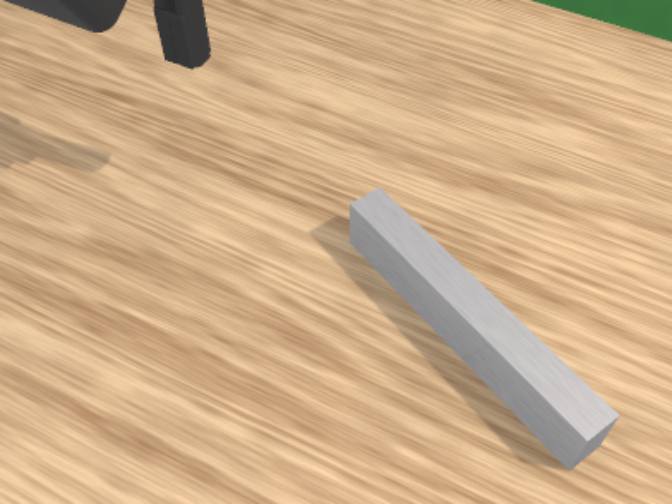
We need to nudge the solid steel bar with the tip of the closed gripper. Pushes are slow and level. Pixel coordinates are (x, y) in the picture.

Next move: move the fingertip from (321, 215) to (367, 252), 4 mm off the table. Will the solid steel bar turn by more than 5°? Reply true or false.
false
